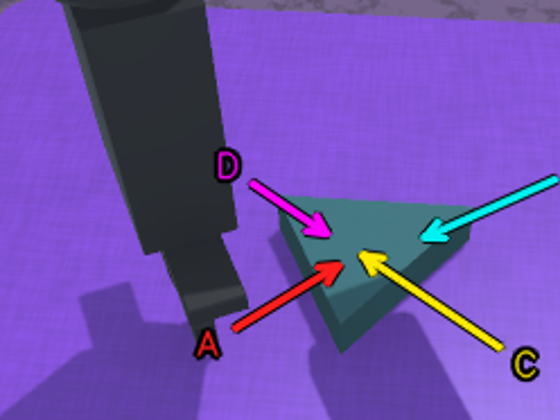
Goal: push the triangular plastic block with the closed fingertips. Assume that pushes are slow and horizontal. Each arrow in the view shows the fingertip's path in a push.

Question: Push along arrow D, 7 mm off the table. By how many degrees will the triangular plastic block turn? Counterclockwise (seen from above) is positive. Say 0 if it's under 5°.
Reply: 26
